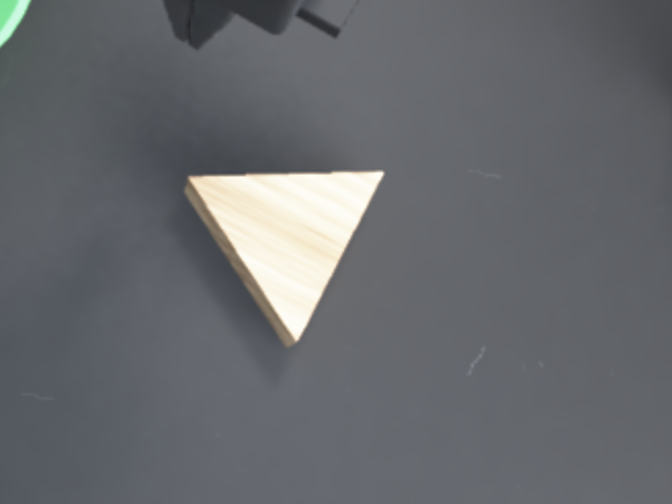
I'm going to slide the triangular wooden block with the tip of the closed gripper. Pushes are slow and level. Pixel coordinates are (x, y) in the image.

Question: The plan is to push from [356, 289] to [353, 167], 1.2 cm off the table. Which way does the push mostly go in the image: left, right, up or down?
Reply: up

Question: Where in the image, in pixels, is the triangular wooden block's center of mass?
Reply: [284, 235]

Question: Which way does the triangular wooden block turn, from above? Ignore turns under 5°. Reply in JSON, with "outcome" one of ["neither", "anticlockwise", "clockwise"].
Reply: {"outcome": "anticlockwise"}
